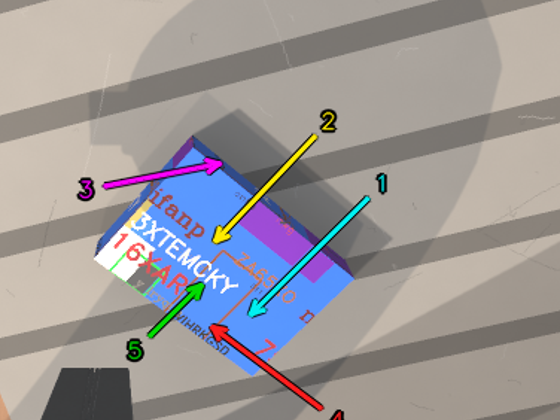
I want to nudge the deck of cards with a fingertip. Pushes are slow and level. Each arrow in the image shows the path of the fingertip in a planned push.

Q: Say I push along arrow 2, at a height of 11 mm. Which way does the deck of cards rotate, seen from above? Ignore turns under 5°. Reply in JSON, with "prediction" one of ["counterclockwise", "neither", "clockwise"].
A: {"prediction": "counterclockwise"}
